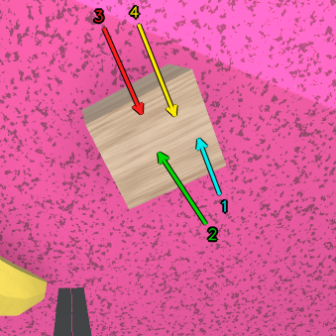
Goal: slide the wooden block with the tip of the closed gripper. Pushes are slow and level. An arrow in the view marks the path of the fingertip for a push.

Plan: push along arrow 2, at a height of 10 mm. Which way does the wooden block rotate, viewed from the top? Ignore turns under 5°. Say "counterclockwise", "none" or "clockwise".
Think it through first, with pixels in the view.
The push goes from (205, 223) to (159, 153).
In the view, it goes mostly up.
The center of mass is at (149, 135). Projected to the push's height, it's at (146, 132).
The push's line passes through the center of mass.
Pushing up, through the center of mass, slides it with almost no turn.
Answer: none
